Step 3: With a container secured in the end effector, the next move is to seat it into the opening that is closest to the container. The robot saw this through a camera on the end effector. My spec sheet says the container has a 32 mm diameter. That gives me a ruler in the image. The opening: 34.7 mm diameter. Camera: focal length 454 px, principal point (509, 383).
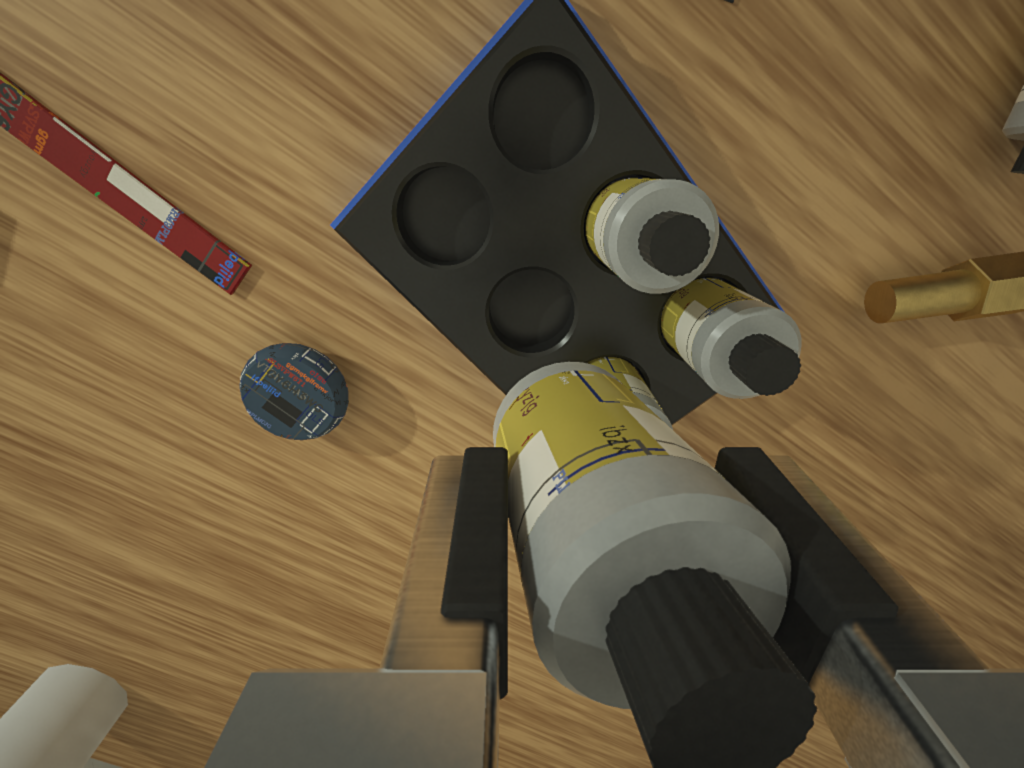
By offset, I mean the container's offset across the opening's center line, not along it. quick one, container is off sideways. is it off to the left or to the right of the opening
to the right
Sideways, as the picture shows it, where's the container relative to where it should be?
Too far right
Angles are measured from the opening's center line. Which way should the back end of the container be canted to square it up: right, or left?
It should be canted left.
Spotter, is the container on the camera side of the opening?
No
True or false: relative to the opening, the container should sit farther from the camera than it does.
False
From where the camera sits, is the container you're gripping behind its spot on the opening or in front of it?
Behind
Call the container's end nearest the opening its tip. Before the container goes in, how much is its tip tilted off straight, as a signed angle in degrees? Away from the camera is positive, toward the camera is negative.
+3°
